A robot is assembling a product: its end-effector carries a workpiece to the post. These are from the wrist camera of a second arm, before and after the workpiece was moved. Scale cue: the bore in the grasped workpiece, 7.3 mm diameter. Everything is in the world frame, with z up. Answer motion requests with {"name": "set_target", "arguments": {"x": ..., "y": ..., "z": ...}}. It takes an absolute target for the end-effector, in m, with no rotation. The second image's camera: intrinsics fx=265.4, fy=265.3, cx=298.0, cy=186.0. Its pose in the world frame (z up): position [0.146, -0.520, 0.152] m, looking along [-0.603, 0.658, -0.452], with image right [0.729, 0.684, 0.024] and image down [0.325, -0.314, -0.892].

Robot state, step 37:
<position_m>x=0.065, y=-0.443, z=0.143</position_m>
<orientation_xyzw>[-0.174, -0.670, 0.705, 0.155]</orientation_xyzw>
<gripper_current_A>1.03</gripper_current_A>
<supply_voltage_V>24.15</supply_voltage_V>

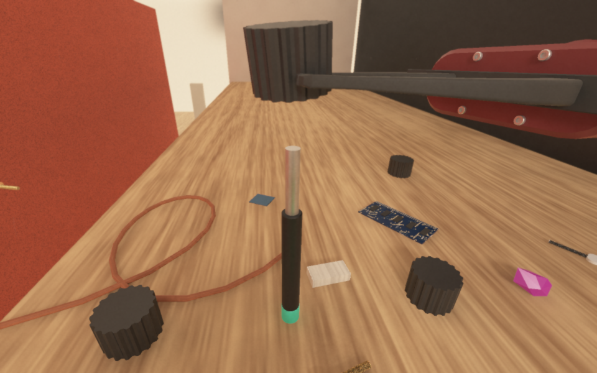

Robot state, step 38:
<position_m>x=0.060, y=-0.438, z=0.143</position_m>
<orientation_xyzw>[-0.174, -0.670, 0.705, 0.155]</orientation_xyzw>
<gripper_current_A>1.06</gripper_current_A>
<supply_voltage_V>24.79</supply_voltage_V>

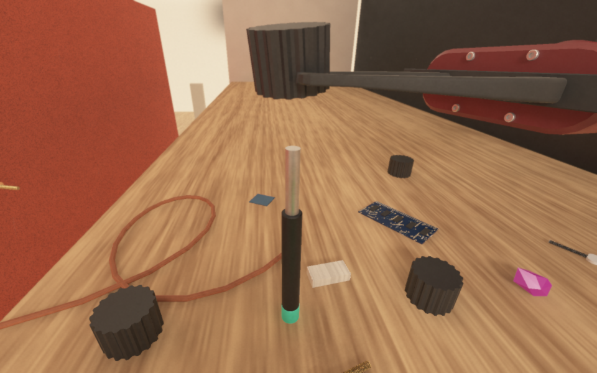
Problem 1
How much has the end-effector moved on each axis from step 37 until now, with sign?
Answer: x=-0.005, y=0.005, z=0.000

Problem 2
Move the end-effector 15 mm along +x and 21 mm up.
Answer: {"name": "set_target", "arguments": {"x": 0.075, "y": -0.438, "z": 0.164}}
